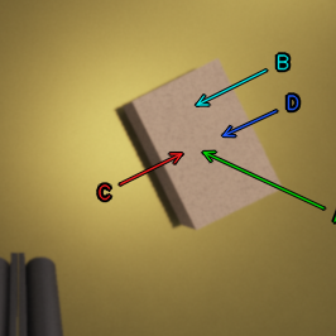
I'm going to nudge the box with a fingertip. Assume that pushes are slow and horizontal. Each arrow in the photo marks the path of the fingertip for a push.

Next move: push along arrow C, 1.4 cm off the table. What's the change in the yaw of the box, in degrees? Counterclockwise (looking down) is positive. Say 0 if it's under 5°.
0
